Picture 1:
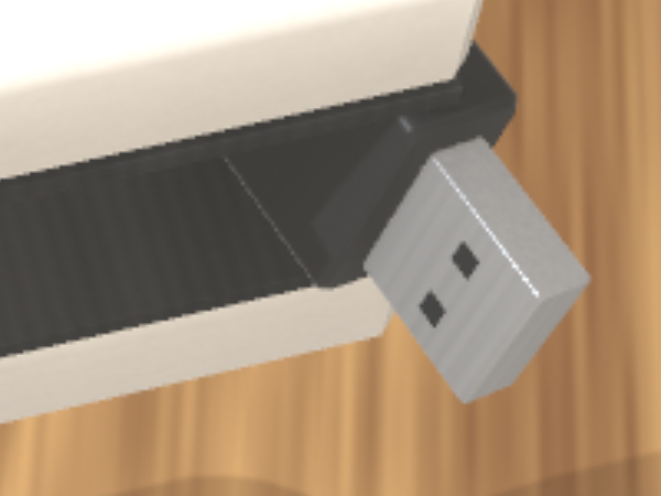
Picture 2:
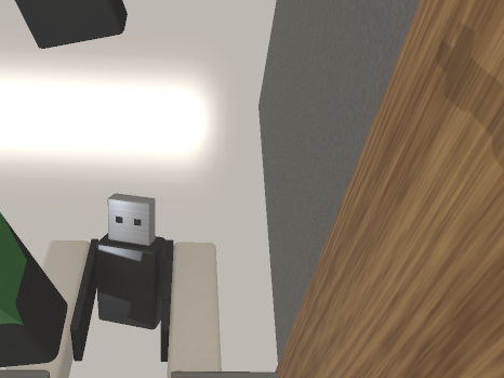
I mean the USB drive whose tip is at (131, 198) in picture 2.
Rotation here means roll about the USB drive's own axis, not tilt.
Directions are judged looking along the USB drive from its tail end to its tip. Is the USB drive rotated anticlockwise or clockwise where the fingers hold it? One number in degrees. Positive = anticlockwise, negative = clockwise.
+18

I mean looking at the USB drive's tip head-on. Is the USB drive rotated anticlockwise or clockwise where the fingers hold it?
clockwise

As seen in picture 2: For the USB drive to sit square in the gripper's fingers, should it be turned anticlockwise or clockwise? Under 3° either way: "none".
anticlockwise
